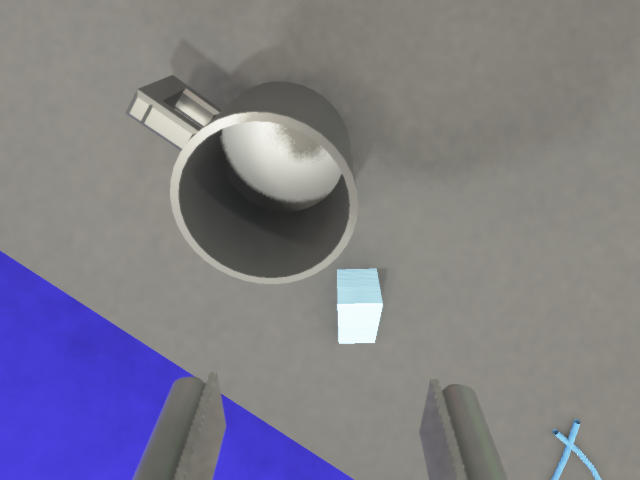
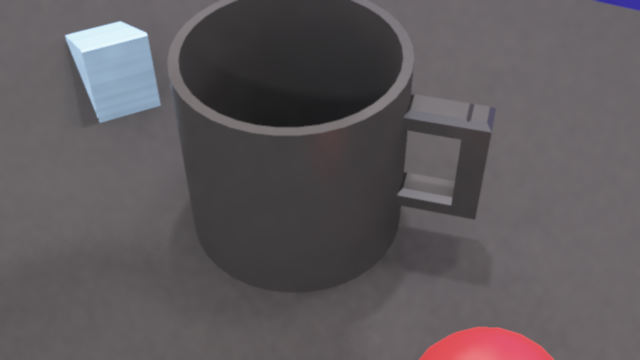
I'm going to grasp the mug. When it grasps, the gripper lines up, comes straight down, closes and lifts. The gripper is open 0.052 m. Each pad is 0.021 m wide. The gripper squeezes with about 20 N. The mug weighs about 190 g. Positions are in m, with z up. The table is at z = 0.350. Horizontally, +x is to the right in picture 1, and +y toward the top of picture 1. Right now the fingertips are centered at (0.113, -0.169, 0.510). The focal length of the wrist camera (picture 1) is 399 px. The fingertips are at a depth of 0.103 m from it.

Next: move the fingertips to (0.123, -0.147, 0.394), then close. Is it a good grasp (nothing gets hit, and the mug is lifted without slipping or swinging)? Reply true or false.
true
